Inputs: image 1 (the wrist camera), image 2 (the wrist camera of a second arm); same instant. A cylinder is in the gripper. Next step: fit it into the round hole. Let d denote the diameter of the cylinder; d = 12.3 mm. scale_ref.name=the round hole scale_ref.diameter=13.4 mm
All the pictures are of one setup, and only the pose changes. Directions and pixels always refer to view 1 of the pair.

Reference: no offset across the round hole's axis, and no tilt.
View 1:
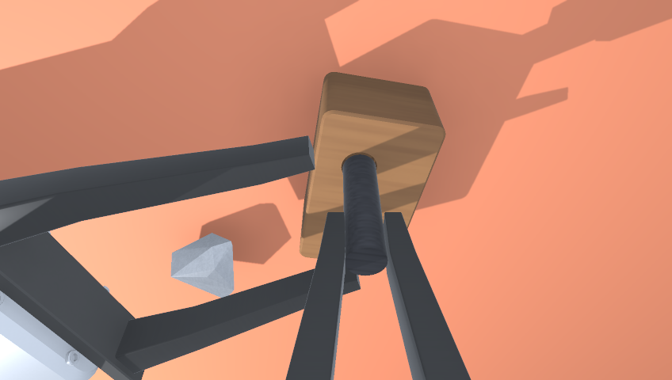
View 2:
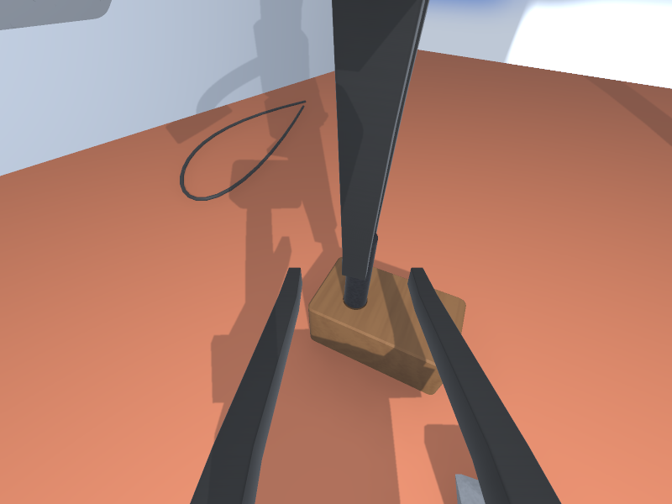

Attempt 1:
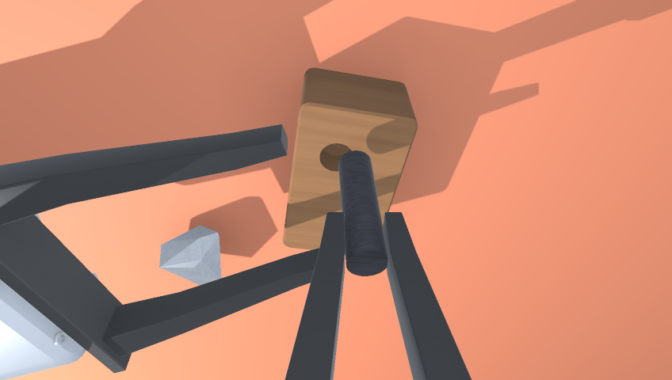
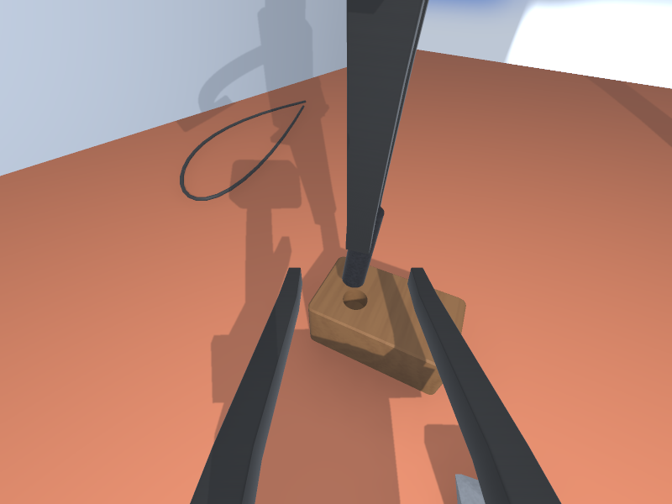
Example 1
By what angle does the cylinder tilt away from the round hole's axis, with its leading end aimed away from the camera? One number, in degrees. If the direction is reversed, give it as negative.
-4.6
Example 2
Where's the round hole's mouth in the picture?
(336, 157)
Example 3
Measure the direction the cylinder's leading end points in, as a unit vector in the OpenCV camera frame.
[-0.05, -0.69, 0.72]

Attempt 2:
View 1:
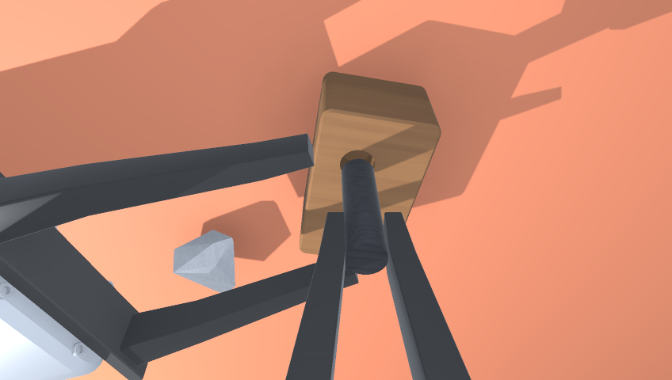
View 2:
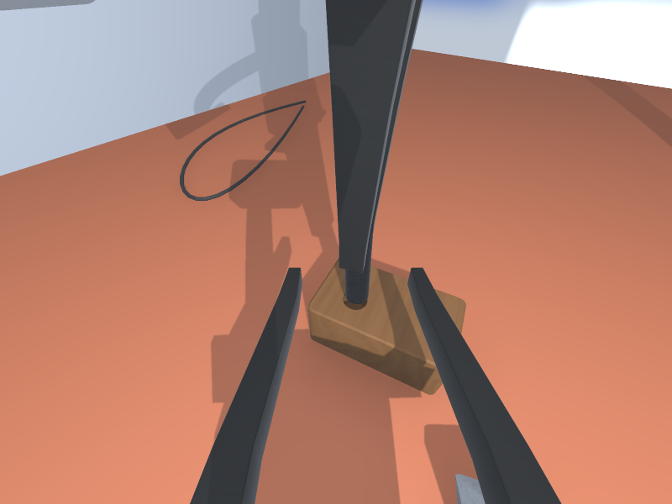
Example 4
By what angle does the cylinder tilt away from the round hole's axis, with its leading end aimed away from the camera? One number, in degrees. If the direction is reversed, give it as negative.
3.9
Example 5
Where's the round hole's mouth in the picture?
(357, 164)
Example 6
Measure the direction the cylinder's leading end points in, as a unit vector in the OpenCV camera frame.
[-0.01, -0.59, 0.81]
